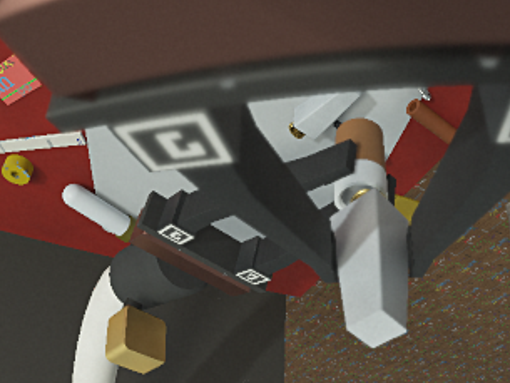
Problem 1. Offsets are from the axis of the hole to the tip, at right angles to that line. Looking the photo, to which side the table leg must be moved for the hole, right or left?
Left
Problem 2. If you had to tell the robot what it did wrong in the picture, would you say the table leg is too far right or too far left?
I'd say it's too far right.
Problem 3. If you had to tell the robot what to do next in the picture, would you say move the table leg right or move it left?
I'd say move it left.
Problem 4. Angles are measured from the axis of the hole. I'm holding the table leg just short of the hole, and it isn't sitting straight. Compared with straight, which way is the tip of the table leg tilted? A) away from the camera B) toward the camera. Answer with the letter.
A
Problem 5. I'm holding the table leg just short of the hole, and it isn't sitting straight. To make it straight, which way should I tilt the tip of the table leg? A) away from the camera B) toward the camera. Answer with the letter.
B
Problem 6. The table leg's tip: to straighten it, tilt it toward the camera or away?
Toward, by 13.0°.
